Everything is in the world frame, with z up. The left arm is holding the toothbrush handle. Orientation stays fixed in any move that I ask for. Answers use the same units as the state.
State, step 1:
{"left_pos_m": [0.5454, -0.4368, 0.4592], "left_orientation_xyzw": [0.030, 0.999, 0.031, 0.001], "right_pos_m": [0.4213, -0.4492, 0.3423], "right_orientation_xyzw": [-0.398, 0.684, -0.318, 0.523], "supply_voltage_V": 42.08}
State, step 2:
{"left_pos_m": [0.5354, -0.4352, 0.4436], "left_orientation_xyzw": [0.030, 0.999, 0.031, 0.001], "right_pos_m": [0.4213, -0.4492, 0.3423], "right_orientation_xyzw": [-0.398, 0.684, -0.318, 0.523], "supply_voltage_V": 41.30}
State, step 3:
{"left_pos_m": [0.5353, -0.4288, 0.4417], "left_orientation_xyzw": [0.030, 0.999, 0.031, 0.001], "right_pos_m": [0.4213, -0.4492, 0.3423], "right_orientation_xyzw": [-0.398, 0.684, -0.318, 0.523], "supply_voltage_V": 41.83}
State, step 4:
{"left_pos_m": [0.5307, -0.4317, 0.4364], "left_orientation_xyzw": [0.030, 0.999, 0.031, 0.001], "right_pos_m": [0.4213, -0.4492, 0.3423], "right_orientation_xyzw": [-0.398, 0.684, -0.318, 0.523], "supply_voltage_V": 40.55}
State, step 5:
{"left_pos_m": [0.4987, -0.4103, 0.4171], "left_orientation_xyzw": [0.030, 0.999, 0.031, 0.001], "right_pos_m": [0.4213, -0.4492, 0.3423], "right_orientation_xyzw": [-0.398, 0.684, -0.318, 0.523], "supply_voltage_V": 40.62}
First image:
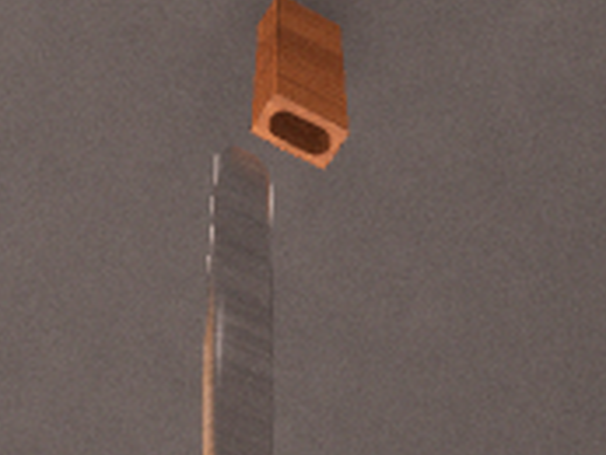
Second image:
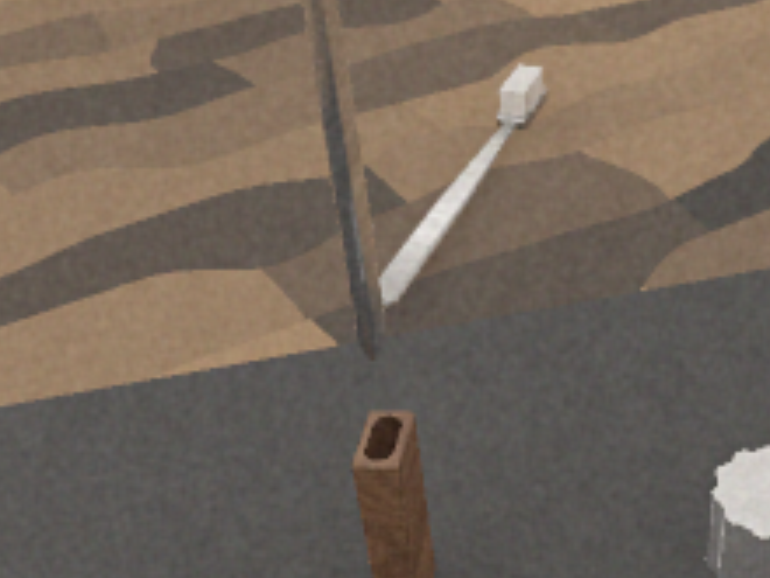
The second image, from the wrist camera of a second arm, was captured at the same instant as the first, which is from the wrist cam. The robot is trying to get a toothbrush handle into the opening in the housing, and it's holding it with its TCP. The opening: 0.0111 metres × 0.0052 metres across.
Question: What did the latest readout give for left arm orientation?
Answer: [0.030, 0.999, 0.031, 0.001]
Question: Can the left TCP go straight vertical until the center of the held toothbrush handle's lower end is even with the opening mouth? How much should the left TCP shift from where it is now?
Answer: [0.0000, 0.0000, -0.0124]
